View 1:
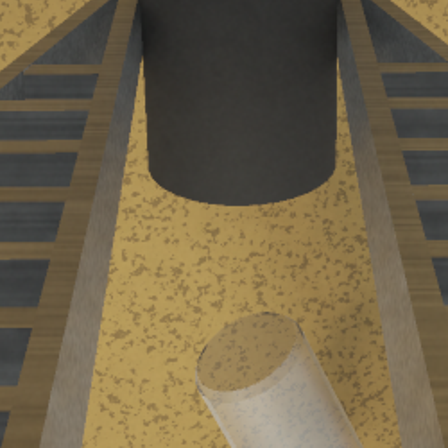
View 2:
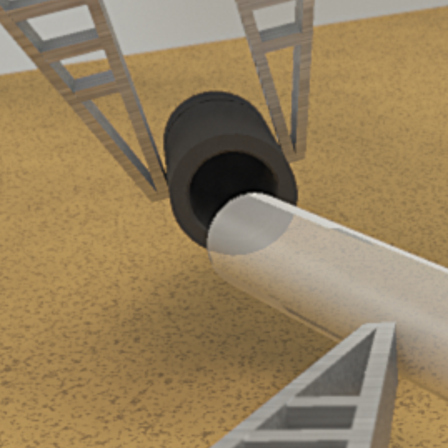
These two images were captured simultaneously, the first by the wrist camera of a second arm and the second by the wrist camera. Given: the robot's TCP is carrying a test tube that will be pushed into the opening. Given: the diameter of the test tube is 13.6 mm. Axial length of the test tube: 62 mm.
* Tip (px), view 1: x=245, y=350
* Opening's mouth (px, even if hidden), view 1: x=242, y=161
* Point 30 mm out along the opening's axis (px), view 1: x=247, y=397
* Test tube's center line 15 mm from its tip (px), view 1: x=296, y=443
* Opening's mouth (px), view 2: x=234, y=195
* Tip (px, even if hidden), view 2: x=248, y=239
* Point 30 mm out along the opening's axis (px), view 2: x=253, y=252
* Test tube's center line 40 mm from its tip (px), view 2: x=415, y=318
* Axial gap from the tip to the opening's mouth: 24 mm
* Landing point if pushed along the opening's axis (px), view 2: x=234, y=196
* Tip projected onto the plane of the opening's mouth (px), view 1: x=241, y=161
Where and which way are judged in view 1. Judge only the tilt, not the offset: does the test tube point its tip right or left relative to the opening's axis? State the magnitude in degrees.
Left, 22.6°
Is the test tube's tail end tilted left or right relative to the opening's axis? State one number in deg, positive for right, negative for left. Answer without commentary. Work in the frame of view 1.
22.6
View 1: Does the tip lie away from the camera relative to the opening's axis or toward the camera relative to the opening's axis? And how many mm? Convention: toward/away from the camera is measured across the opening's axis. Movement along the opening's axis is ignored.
0 mm
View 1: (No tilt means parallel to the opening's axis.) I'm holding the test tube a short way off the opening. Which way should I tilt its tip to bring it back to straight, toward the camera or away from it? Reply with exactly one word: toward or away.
away
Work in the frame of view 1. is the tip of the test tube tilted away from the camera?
no
